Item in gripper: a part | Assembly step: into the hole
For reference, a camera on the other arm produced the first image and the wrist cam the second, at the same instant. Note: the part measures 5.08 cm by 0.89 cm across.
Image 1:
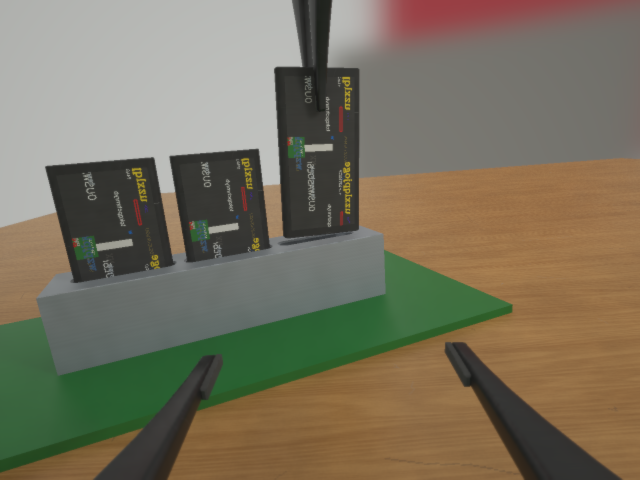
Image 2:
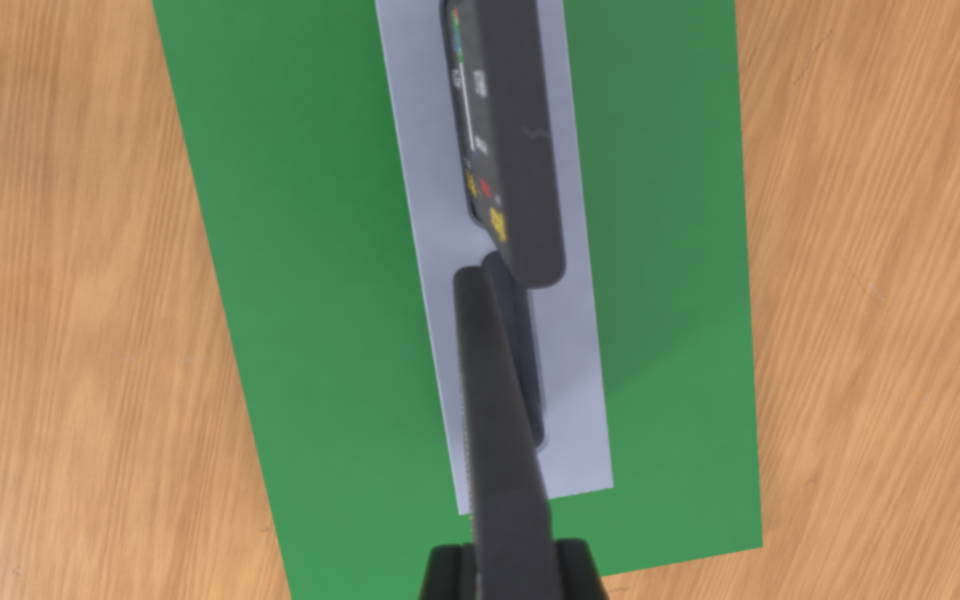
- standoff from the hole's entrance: 0.51 cm
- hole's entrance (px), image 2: [514, 355]
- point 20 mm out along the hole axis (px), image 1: [314, 208]
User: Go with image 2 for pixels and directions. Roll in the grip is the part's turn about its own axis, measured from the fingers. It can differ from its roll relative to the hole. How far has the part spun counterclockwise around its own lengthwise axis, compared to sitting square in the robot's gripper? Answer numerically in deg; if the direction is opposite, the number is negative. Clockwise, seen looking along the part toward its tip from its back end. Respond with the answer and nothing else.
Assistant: 0
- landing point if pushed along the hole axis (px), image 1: [322, 240]
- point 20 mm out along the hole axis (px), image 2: [527, 385]
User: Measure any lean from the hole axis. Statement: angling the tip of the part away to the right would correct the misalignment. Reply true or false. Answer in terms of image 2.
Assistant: false
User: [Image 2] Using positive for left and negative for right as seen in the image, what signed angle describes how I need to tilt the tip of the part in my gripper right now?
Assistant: 3°
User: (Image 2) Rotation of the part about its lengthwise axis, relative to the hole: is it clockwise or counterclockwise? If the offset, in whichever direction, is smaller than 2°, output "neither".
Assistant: clockwise
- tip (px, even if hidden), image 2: [477, 369]
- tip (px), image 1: [321, 232]
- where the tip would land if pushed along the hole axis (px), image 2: [475, 361]
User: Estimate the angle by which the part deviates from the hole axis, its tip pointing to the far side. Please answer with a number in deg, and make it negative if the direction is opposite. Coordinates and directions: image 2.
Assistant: -1
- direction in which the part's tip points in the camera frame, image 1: [0.02, 0.96, 0.28]
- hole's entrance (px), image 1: [316, 237]
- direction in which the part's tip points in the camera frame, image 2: [-0.06, -0.31, 0.95]
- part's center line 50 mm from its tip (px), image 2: [493, 476]
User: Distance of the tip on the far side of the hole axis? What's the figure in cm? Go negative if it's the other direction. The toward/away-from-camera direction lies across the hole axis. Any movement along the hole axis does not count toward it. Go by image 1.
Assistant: -0.89
